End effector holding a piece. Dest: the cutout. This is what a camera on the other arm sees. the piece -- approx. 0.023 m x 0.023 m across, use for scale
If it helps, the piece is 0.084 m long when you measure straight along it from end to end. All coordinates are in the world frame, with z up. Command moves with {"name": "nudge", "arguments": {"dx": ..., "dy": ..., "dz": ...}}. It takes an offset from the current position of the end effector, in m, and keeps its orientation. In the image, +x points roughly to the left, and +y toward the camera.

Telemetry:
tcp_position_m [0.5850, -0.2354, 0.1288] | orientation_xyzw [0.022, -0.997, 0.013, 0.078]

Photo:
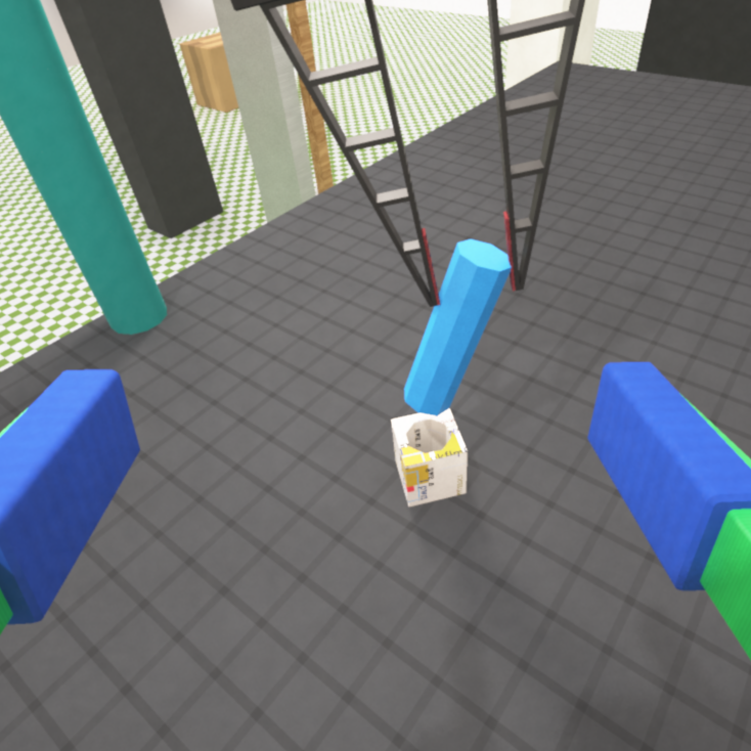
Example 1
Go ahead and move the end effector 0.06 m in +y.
{"name": "nudge", "arguments": {"dx": 0.0000, "dy": 0.0600, "dz": 0.0000}}
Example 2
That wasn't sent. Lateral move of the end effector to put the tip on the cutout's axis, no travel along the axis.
{"name": "nudge", "arguments": {"dx": -0.0001, "dy": -0.0015, "dz": 0.0000}}
